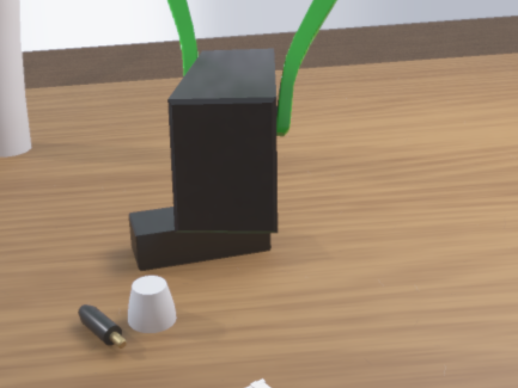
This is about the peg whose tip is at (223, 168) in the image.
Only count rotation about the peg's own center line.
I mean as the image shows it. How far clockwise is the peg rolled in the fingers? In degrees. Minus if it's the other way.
-7.2

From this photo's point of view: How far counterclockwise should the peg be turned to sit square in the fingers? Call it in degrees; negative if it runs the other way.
-7.2

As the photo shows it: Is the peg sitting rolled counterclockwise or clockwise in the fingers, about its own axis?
counterclockwise
